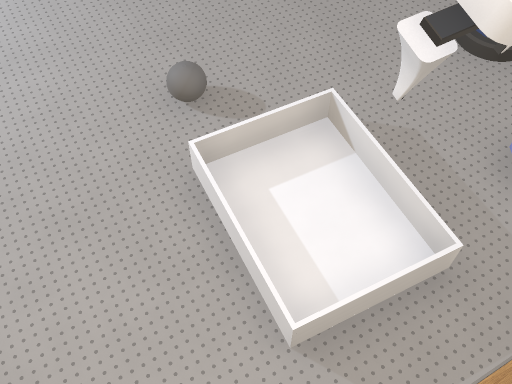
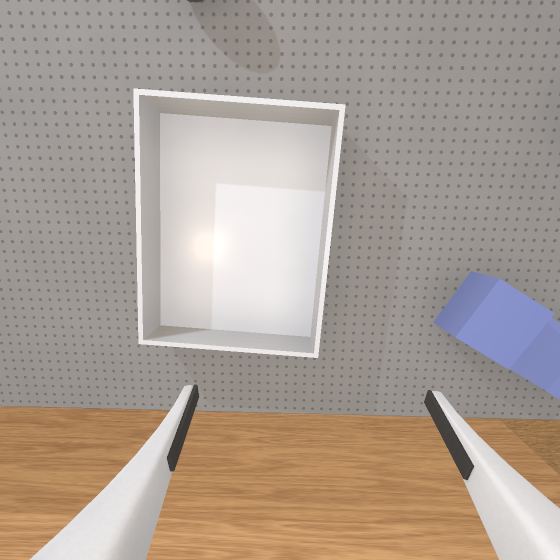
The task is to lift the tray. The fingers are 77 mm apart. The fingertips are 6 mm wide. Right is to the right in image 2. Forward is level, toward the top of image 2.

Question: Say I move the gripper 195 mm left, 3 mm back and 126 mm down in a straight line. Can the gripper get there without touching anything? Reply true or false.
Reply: true
